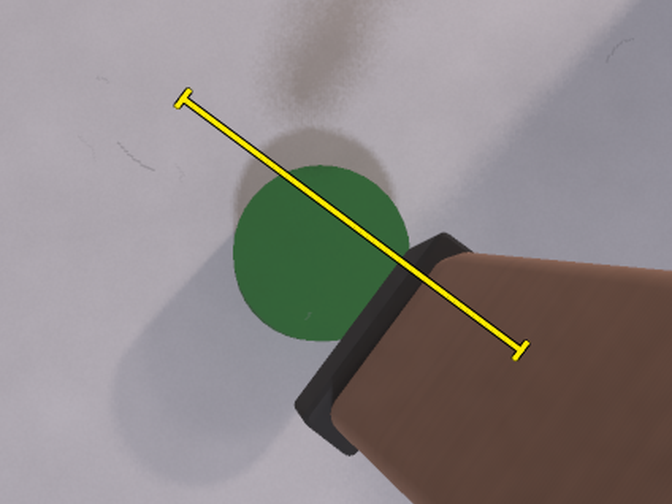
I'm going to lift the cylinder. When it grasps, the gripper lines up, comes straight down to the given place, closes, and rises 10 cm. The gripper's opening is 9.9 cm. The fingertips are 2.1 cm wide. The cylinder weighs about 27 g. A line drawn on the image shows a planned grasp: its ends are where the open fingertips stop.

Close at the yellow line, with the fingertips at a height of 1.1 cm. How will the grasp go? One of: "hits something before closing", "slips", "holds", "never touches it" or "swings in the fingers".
holds
